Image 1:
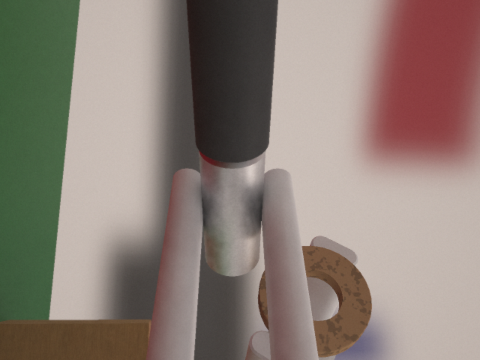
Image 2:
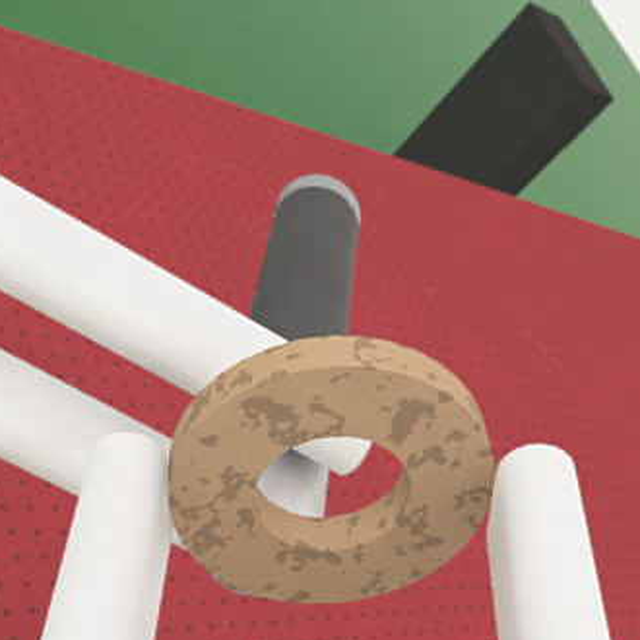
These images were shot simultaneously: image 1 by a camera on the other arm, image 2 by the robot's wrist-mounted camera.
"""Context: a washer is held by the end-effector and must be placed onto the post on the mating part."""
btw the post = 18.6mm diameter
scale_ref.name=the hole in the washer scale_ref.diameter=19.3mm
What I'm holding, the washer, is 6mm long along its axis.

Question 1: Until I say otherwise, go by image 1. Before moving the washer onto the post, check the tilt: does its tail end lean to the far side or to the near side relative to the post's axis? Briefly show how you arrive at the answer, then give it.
Leading end at (315, 294)
10 mm back along its center line: (310, 305)
If it were straight, that would be at (311, 310)
The difference has a component of 4.4 px to the far side
At about 2.3 px/mm, that's 4.4 / 2.3 = 1.9 mm
Its tail end leans asin(1.9 / 10) = 11° that way, so its leading end points to the near side
Answer: Far side

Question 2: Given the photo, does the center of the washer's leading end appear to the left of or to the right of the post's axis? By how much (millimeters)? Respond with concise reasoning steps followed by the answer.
Leading end at (315, 294), post at (232, 258)
Gap along the axis ≈ 13.2 mm
Pushed straight on, it lands at (319, 270)
Its miss has a component of 88.4 px right
Scale that way ≈ 2.96 px/mm
Offset = 88.4 / 2.96 = 29.9 mm
Answer: Right, 29.9 mm

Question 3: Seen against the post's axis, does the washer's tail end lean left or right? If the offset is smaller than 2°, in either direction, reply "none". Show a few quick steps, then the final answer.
Leading end at (315, 294)
10 mm back along its center line: (310, 305)
If it were straight, that would be at (311, 310)
The difference has a component of 1.5 px left
At about 2.75 px/mm, that's 1.5 / 2.75 = 0.5 mm
Its tail end leans asin(0.5 / 10) = 3° that way, so its leading end points right
Answer: Left

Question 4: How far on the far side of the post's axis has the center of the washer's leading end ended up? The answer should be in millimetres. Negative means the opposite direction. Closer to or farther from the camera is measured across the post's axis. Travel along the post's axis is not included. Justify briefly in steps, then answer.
Image 1: leading end at (315, 294), post at (232, 258)
Image 2: leading end at (328, 463), post at (256, 560)
Let g be the gap along the axis, d the offset away from image 1's camera, and s the offset to the right in image 1
s ≈ 29.8 mm
In image 1 it looks 12.6 mm out along the axis: 0.65 g - 0.75 d + 0.11 s = 12.6
In image 2 it looks 6.8 mm across the axis (right is positive): 0.97 d + 0.26 s = 6.8
Solving: g = 13.2 mm, d = -1.0 mm
Answer: -1.0
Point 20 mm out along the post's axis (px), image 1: (232, 293)
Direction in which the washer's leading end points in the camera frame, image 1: [0.02, -0.62, -0.78]
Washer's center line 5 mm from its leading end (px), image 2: (332, 490)
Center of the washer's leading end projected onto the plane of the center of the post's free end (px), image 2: (334, 407)

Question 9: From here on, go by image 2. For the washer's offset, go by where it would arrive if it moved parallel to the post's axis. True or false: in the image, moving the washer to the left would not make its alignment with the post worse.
True

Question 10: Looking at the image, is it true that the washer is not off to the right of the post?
No
